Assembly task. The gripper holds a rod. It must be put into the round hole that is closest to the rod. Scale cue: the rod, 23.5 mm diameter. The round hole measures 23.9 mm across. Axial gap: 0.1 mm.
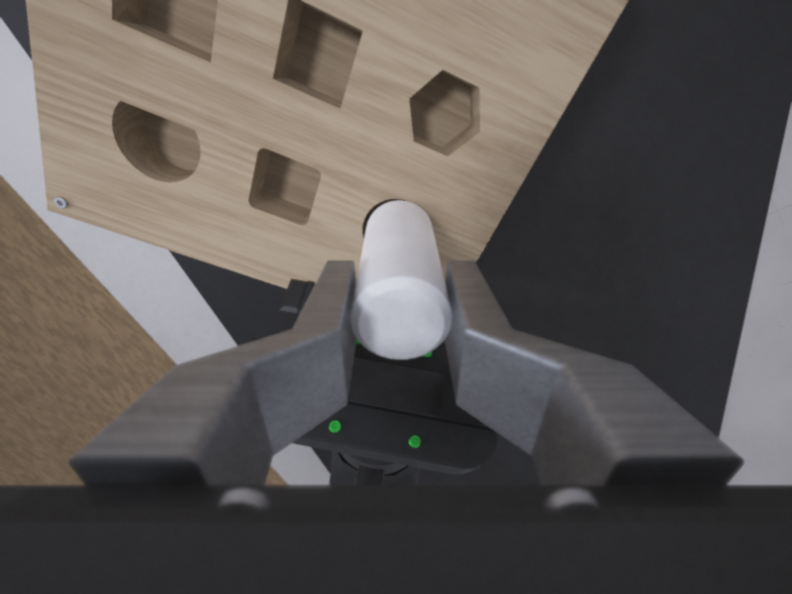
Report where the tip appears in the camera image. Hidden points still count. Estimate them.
(399, 231)
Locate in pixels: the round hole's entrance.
(395, 231)
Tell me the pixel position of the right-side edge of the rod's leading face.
(426, 230)
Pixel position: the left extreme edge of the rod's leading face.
(372, 231)
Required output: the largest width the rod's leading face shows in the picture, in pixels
54 px
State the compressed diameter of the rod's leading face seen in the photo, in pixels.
51 px
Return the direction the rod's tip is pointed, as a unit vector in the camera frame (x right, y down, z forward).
[0.00, -0.53, 0.85]
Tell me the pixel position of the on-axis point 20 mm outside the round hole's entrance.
(395, 255)
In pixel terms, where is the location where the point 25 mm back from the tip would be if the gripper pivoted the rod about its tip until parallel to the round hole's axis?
(400, 262)
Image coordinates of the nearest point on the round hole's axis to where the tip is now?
(395, 231)
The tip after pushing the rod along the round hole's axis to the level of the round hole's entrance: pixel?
(399, 230)
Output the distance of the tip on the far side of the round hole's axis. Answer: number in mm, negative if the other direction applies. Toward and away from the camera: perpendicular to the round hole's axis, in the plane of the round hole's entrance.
-0.2
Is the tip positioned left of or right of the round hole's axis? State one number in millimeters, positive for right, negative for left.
1.4
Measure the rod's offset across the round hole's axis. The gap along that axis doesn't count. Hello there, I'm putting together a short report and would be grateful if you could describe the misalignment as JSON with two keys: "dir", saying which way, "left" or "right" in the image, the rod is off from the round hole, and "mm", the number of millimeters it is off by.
{"dir": "right", "mm": 1.4}
